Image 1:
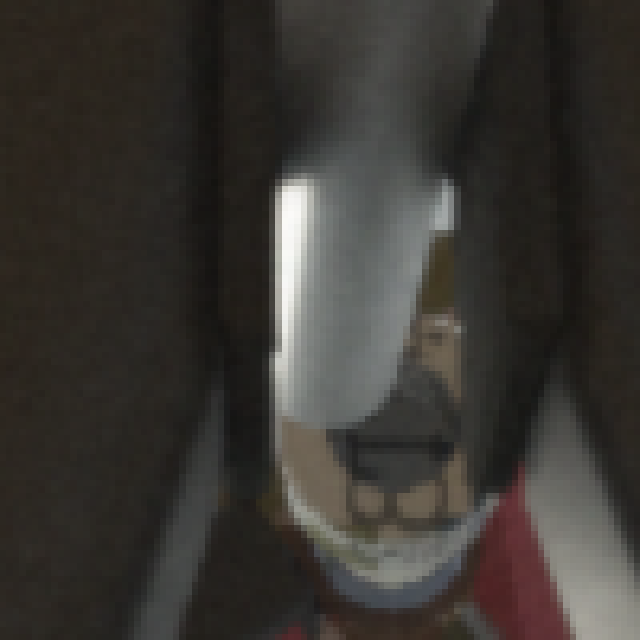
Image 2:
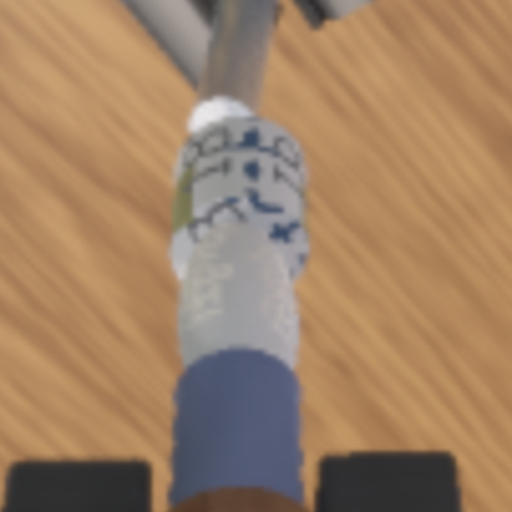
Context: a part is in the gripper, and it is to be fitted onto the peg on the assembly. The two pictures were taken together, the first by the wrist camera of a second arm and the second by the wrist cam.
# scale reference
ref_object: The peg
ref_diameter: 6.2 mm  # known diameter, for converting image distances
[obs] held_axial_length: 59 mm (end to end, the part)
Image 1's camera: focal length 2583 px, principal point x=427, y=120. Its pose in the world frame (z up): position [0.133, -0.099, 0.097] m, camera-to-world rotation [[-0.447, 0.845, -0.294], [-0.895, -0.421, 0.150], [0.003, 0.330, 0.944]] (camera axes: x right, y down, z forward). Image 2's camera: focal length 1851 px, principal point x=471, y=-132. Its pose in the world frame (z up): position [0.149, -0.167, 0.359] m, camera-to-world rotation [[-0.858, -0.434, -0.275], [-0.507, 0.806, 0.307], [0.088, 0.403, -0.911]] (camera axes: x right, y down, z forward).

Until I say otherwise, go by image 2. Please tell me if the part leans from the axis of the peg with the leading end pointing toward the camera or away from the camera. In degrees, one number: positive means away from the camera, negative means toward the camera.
-1
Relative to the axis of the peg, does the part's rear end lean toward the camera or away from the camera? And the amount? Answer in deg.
Away, 1 degree
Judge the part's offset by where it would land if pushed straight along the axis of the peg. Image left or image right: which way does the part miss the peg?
Image right
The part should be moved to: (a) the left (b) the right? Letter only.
a
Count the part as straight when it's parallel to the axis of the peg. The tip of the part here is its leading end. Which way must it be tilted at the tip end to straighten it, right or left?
right
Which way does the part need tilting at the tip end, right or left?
Right
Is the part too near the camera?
Yes
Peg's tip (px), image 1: x=326, y=360
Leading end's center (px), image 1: x=394, y=424
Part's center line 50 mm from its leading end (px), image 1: x=390, y=547
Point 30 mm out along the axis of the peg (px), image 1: x=304, y=501
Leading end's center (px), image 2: x=240, y=166
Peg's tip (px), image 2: x=223, y=126
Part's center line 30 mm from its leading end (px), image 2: x=237, y=407
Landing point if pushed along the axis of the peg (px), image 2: x=251, y=105
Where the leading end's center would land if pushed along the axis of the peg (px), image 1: x=408, y=371
